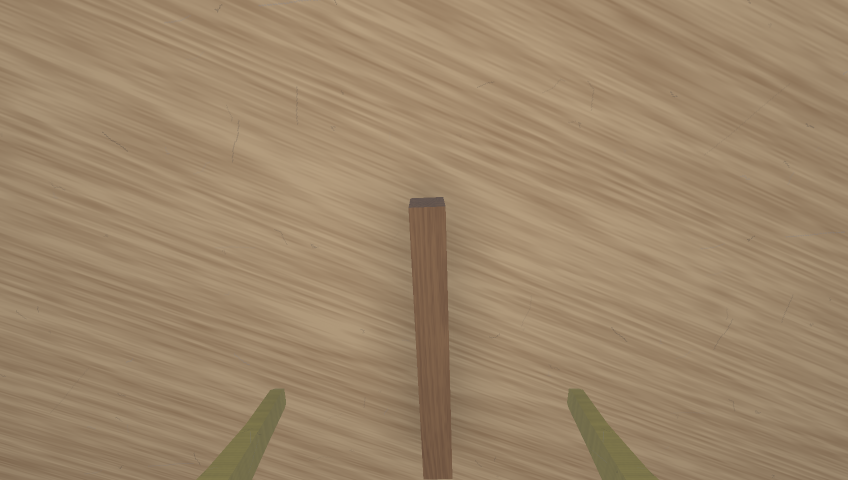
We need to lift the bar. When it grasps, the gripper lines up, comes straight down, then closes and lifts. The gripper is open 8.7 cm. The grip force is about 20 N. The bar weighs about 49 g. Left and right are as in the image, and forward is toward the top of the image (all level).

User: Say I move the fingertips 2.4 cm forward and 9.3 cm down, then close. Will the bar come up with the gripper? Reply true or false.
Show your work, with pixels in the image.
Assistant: Open fingertips: (344, 234) and (509, 234)
Their height above the table: 1.7 cm
Way in: clear.
The fingers overlap it by 0.8 cm from their tips.
Width at the pads: 1.8 cm
Once gripped, the pads press on it head-on.
Weight: about 49 g
Center of mass: (432, 346), 7.1 cm horizontally from the middle of where it's gripped
The pads can hold that.
Answer: true

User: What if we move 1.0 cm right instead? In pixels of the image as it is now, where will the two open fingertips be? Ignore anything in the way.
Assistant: (317, 395) and (600, 395)

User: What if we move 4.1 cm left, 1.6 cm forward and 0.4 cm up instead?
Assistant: (128, 359) and (434, 358)

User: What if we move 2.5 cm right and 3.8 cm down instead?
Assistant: (380, 331) and (594, 330)

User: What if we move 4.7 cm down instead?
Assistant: (324, 320) and (528, 320)
